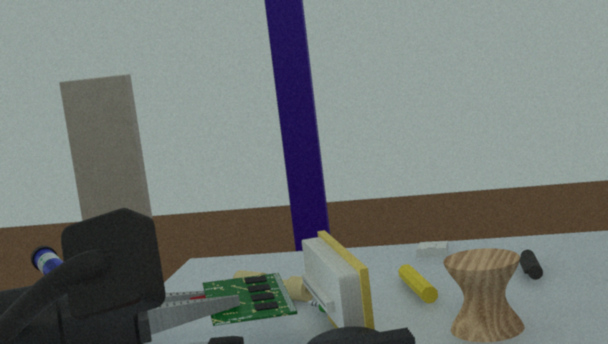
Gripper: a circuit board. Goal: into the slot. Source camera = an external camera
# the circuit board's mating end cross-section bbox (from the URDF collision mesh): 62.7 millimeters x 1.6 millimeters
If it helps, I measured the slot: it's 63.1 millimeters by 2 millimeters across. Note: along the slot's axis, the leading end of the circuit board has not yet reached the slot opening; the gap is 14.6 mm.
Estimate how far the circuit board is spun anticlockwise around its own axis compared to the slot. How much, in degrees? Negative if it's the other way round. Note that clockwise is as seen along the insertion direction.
-7
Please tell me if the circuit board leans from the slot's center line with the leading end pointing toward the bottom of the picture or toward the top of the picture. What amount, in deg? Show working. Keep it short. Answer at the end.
Leading end at [287, 292]
30 mm back along its center line: [241, 298]
If it were straight, that would be at [241, 300]
The difference has a component of 2.2 px toward the top of the picture
At about 1.59 px/mm, that's 2.2 / 1.59 = 1.4 mm
Its rear end leans asin(1.4 / 30) = 3° that way, so its leading end points toward the bottom of the picture
Final answer: 3° down
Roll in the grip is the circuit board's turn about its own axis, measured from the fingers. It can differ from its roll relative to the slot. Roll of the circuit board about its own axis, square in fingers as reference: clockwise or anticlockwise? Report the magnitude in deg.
16° clockwise
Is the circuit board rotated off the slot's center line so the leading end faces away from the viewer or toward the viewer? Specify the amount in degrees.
0°
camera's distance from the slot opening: 54.6 cm
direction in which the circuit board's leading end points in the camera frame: [0.98, -0.11, 0.19]
